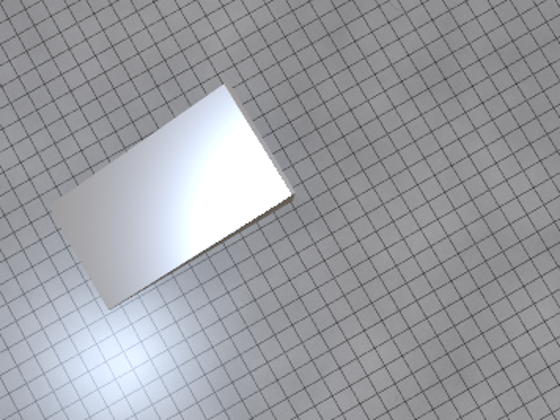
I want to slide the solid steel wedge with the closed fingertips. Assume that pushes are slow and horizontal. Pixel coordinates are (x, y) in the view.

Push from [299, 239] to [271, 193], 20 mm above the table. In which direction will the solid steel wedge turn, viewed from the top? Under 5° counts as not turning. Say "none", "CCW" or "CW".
CCW
